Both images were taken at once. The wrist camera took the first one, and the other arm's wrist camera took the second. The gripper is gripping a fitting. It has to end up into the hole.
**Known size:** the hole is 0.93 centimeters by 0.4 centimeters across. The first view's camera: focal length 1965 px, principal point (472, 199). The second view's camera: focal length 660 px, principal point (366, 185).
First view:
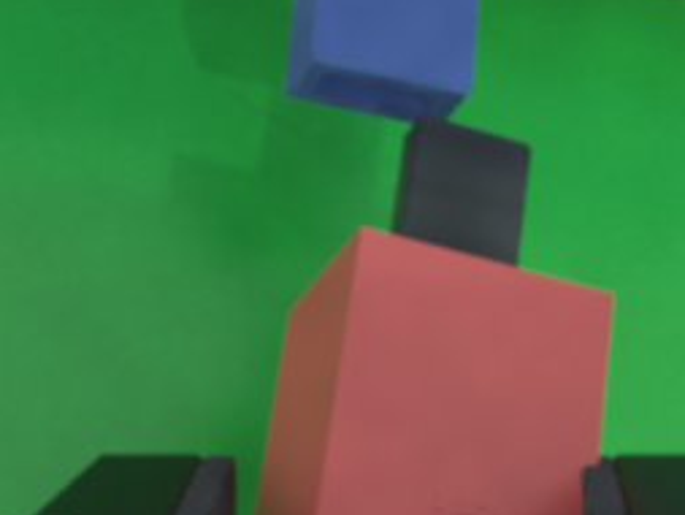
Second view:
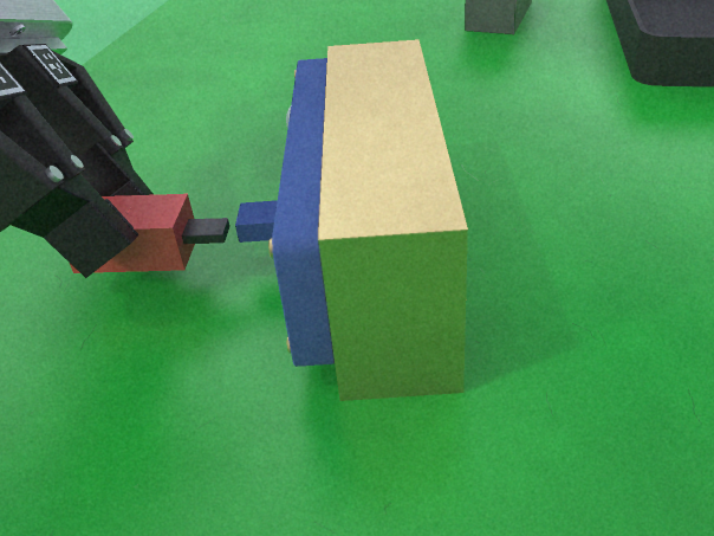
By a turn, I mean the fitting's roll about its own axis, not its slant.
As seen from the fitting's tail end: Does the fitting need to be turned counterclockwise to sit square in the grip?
yes
